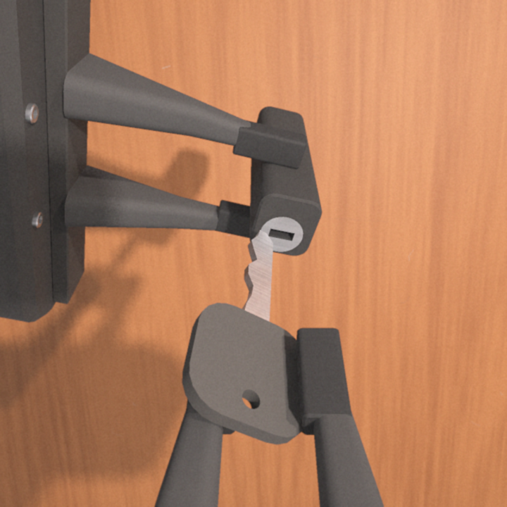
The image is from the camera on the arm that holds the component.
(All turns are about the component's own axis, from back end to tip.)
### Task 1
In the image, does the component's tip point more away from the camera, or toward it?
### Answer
Away

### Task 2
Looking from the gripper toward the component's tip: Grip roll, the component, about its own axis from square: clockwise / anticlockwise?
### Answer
Clockwise

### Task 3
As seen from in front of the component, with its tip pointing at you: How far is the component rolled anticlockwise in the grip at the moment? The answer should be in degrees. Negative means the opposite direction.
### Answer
32

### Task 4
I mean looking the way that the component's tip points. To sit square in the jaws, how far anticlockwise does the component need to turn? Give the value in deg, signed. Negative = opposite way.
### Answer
32
